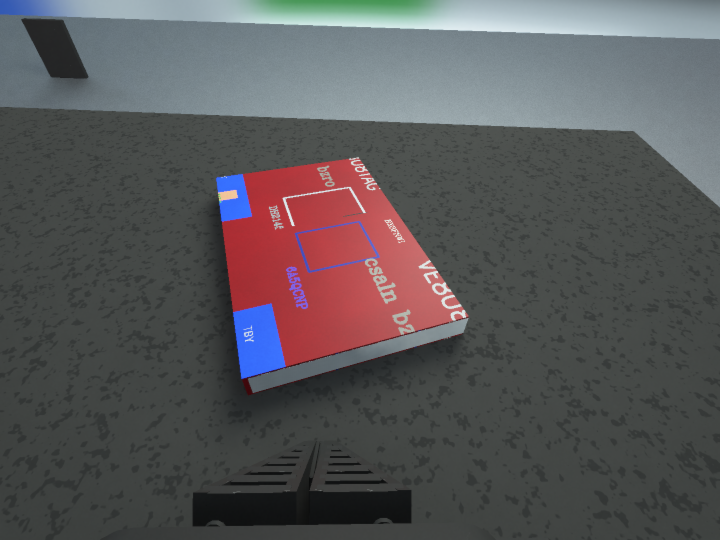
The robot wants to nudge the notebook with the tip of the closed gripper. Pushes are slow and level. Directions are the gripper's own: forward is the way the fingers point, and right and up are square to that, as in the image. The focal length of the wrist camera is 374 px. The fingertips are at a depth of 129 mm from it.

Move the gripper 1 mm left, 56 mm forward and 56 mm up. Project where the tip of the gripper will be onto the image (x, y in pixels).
(327, 288)

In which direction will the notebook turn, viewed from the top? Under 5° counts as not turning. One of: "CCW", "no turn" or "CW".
no turn
